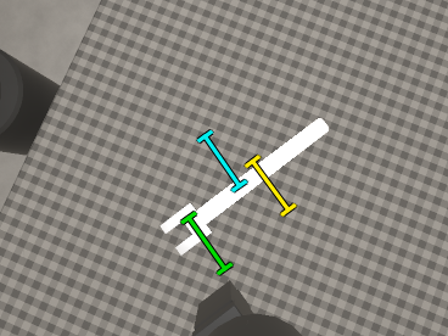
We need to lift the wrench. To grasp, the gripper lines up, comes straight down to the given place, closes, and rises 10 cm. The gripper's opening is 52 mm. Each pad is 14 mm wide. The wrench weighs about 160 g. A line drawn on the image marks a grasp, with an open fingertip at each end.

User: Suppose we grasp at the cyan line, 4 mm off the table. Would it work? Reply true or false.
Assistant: false
